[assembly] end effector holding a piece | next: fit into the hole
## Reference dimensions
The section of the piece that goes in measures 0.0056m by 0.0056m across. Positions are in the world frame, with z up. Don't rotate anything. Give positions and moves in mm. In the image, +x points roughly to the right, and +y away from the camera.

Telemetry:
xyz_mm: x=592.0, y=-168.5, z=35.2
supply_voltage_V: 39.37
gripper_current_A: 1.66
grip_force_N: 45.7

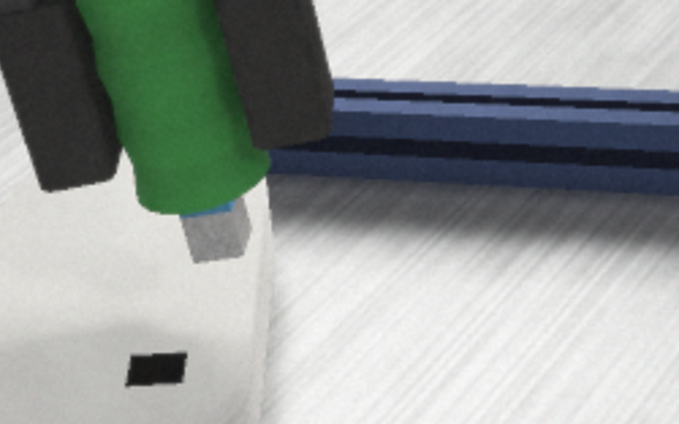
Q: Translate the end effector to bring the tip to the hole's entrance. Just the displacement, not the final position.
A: x=-8.8, y=-4.6, z=-11.3

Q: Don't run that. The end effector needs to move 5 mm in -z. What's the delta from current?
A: x=0.0, y=0.0, z=-5.0
